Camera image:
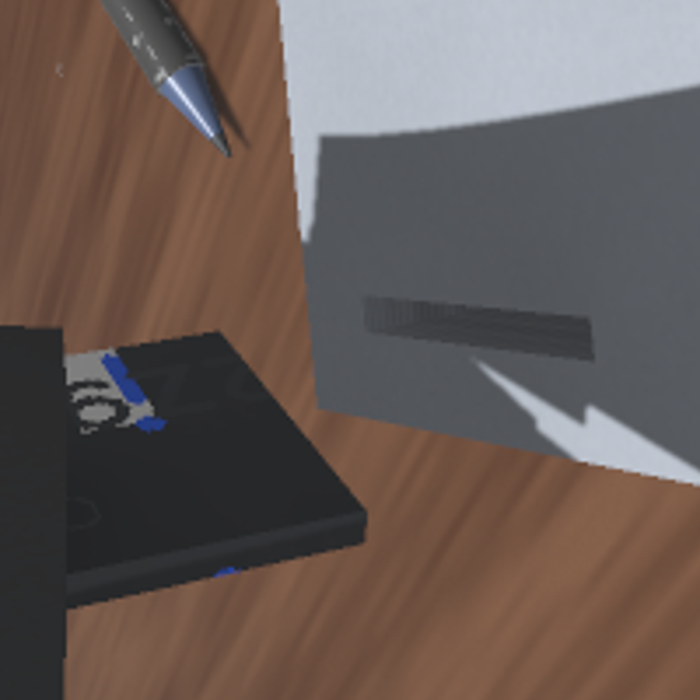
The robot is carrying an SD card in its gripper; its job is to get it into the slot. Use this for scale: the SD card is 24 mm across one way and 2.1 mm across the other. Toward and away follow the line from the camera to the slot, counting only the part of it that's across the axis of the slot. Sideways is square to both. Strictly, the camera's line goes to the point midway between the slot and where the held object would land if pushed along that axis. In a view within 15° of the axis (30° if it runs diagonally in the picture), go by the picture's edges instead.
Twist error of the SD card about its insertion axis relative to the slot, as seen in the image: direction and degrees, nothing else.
clockwise 19°

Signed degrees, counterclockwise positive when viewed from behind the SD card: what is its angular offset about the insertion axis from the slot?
-19

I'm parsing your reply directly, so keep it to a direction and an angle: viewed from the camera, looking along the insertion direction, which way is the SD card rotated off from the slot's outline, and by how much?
clockwise 19°

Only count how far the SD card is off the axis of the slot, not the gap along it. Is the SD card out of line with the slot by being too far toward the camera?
No

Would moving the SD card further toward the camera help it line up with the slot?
Yes

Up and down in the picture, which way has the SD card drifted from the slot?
Down

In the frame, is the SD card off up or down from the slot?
down

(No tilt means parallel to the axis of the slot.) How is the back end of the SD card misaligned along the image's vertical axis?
Tilted up

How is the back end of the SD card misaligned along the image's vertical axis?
Tilted up

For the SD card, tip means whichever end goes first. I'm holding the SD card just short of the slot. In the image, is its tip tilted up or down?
Down

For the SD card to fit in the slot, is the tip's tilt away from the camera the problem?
No
